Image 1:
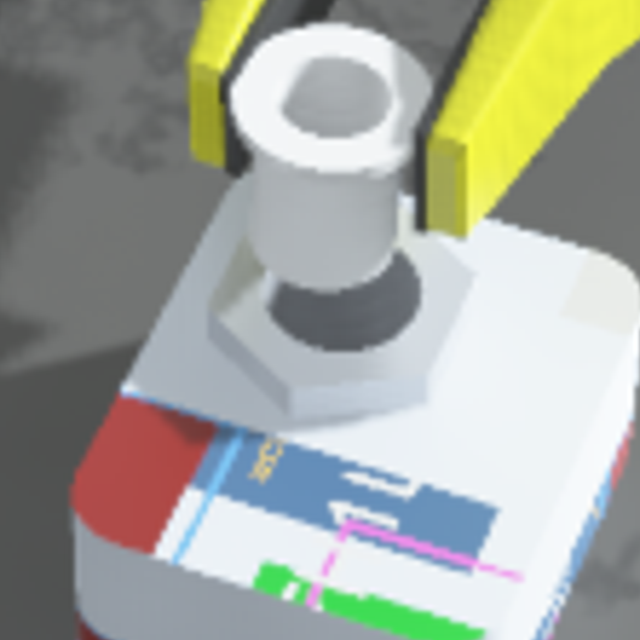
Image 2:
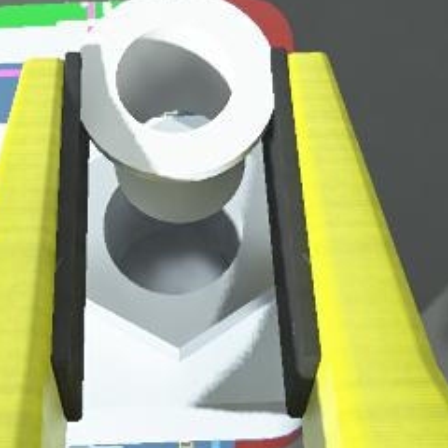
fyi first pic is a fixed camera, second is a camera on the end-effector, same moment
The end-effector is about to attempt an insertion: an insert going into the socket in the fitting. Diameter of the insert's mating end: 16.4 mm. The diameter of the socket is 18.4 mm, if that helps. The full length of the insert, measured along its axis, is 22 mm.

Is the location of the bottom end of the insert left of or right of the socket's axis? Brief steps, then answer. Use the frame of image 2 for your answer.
Lower end at [179, 158], socket at [172, 224]
Gap along the axis ≈ 12.7 mm
Pushed straight in, it lands at [180, 200]
Its miss has a component of 8.3 px right
Scale that way ≈ 7.52 px/mm
Offset = 8.3 / 7.52 = 1.1 mm
=> Right
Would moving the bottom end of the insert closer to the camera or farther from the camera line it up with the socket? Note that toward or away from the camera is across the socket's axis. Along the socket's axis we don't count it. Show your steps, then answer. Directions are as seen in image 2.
Image 2: lower end at [179, 158], socket at [172, 224]
Image 1: lower end at [323, 236], socket at [342, 290]
Let g be the gap along the axis, d the offset away from image 2's camera, and s the offset to the right in image 2
s ≈ 1.1 mm
In image 2 it looks 7.9 mm out along the axis: 0.38 g + 0.93 d - 0.01 s = 7.9
In image 1 it looks 6.0 mm out along the axis: 0.64 g - 0.71 d + 0.28 s = 6.0
Solving: g = 12.6 mm, d = 3.4 mm
=> Closer
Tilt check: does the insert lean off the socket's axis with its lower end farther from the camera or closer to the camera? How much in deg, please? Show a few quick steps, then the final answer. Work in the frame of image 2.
If it were straight, the insert would be seen about 26° from end-on
It's seen about 22° from end-on
Its upper end leans 26 - 22 = 4° closer to the camera, so its lower end points farther from the camera
=> 4° farther
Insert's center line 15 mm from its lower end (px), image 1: [330, 143]
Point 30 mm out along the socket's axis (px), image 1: [346, 115]
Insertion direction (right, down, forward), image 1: [-0.02, 0.64, 0.77]
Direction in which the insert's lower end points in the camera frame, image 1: [-0.06, 0.67, 0.74]
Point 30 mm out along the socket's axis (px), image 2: [169, 117]
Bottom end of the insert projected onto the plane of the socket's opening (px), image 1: [322, 308]
